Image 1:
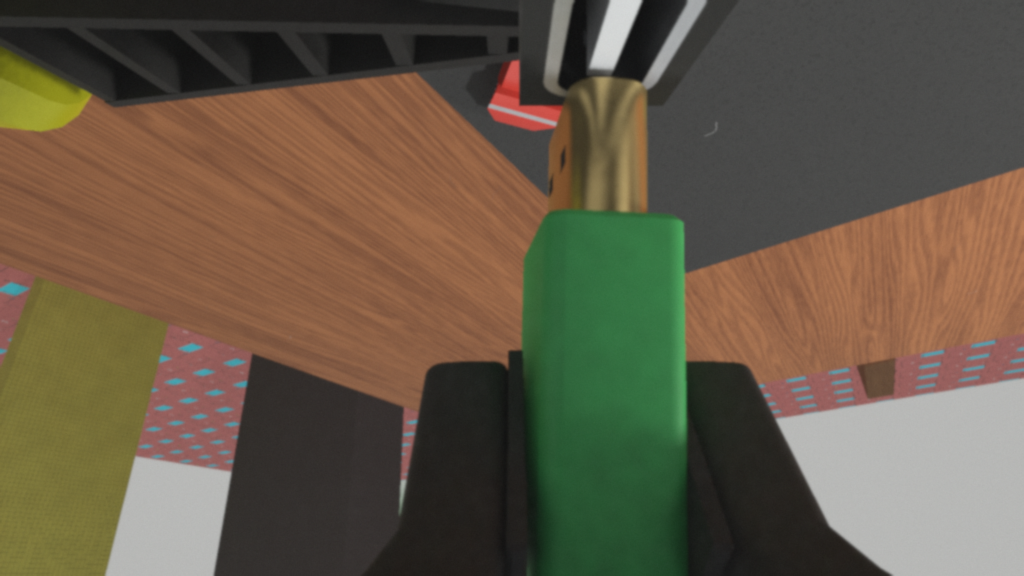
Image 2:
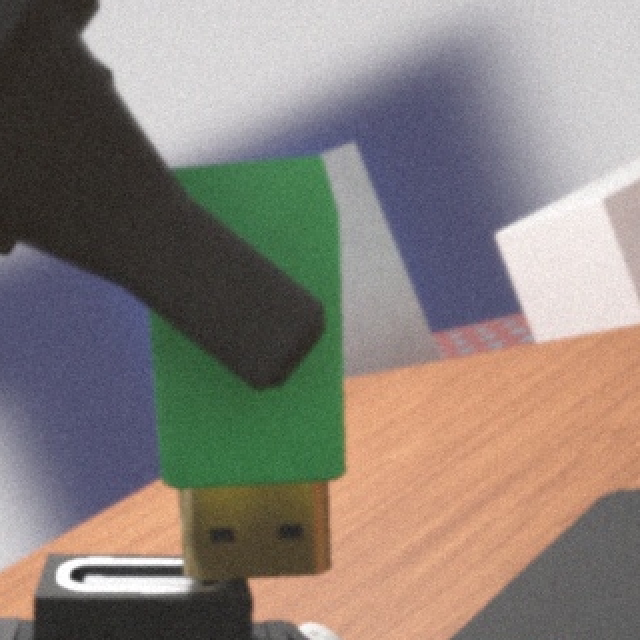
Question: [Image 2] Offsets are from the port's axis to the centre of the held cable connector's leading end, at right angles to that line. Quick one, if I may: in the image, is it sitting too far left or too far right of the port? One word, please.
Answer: right
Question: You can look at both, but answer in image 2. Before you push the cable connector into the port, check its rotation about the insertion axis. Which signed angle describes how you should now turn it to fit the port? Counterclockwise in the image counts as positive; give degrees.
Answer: +4°
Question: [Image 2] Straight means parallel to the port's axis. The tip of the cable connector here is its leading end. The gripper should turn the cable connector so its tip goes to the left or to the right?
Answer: So the tip goes to the left.
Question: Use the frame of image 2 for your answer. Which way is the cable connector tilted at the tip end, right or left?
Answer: Right
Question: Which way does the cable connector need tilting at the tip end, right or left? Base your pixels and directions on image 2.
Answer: Left
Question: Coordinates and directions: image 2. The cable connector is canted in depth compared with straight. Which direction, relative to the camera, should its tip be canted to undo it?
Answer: Toward the camera
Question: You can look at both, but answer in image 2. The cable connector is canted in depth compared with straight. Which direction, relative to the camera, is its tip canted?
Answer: Away from the camera
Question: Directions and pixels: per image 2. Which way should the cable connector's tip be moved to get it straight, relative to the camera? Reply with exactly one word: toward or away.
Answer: toward
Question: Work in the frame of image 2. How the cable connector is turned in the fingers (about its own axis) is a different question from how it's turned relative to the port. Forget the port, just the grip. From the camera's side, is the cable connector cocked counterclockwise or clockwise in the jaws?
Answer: clockwise
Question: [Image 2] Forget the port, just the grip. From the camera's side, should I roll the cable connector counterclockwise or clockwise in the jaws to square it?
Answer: counterclockwise
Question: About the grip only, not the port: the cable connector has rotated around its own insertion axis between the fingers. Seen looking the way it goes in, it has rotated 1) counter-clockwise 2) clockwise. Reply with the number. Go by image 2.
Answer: 2
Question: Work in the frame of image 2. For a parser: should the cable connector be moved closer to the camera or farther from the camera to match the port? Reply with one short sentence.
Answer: It should be moved closer to the camera.
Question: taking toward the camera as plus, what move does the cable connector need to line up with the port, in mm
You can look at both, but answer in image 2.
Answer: +1 mm
